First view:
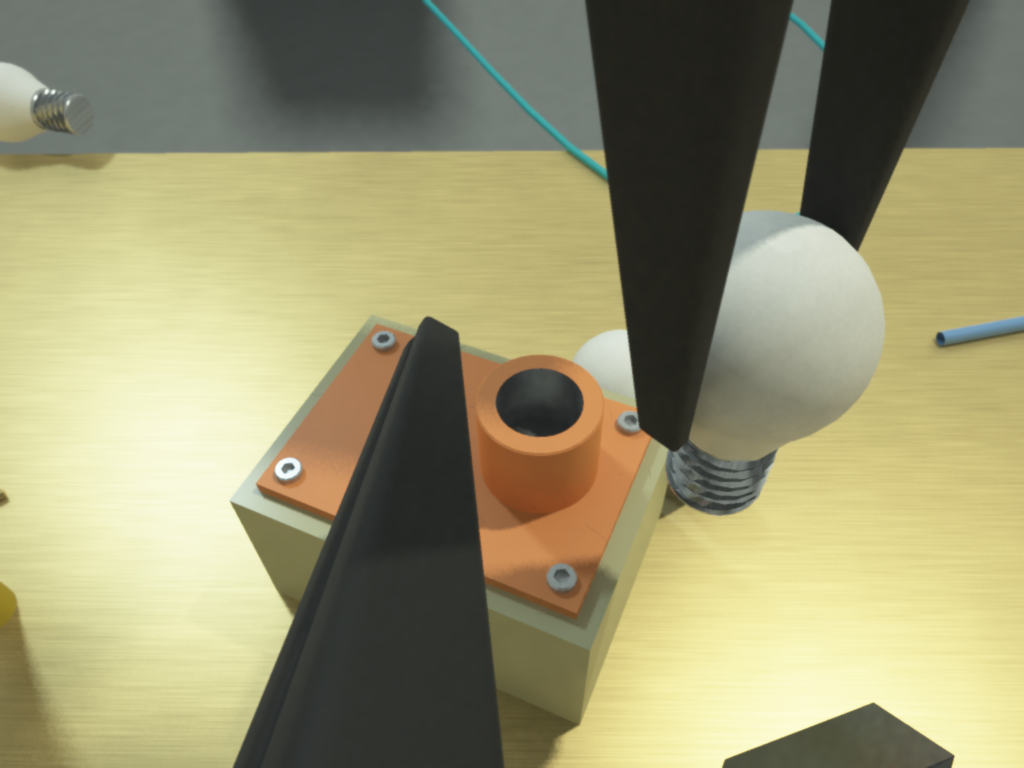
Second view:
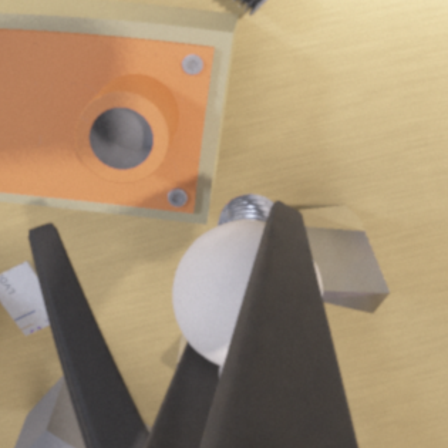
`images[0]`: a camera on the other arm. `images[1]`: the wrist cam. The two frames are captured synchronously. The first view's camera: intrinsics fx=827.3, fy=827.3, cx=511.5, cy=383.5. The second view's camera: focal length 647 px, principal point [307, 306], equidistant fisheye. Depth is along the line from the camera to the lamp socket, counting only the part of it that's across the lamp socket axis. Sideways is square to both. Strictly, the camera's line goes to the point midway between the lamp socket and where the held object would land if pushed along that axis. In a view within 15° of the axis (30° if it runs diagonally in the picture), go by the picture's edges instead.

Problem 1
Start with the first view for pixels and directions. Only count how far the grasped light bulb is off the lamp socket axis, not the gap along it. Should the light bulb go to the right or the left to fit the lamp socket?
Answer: It should go to the left.
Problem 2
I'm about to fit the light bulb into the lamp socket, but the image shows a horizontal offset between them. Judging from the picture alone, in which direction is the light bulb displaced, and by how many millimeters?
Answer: Right, 34 mm.
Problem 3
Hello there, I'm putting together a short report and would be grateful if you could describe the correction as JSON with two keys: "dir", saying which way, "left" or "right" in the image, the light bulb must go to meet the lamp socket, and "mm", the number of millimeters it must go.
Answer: {"dir": "left", "mm": 34}
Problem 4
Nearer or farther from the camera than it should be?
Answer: nearer
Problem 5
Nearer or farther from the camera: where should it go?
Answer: farther
